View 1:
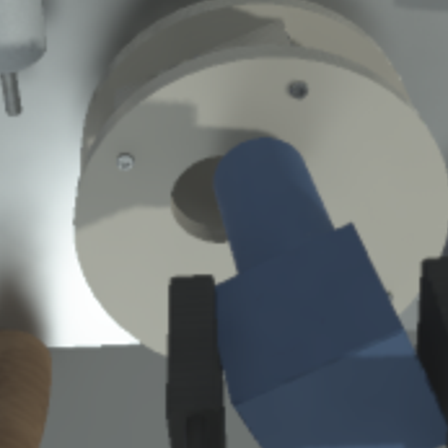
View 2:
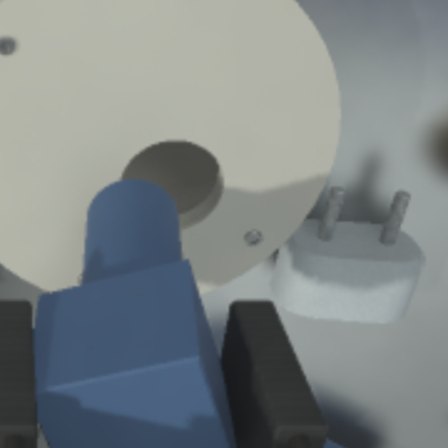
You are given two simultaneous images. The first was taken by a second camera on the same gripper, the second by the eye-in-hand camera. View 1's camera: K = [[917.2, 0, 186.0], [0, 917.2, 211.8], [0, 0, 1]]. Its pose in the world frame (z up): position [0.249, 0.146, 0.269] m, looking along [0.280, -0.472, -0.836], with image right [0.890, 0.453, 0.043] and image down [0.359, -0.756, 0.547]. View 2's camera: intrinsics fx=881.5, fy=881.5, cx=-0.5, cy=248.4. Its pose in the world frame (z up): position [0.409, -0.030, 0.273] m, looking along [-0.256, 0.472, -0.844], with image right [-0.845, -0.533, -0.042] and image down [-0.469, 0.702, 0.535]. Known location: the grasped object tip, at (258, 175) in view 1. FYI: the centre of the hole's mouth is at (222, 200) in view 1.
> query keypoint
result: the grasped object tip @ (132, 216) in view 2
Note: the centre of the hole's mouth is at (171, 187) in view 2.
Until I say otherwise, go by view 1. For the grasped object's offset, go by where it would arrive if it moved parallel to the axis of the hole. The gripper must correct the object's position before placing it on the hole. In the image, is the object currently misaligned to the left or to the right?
To the right
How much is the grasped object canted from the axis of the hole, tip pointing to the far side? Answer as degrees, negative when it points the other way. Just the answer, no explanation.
-1
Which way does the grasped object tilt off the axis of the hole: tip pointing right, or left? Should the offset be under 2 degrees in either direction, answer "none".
Left
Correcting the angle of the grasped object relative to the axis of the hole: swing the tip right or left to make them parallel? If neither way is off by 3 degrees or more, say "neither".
Right
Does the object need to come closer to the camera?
No.
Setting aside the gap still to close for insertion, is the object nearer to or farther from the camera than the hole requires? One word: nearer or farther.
nearer
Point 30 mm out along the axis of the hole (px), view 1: (232, 271)
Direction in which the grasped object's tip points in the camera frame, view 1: [-0.12, -0.55, 0.82]
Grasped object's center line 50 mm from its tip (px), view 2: (133, 331)
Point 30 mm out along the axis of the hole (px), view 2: (187, 250)
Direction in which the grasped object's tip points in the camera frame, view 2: [0.12, -0.52, 0.85]
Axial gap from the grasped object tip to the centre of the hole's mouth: 2.0 mm
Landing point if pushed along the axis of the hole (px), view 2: (131, 212)
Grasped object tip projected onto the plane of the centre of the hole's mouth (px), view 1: (257, 171)
